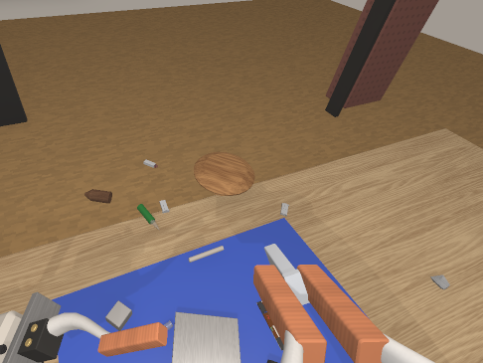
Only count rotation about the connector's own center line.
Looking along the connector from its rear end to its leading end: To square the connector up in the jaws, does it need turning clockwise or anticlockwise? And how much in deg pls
21.6° clockwise

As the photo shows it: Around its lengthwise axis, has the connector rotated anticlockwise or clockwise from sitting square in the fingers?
Anticlockwise

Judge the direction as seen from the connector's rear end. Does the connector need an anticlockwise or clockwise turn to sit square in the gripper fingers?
Clockwise
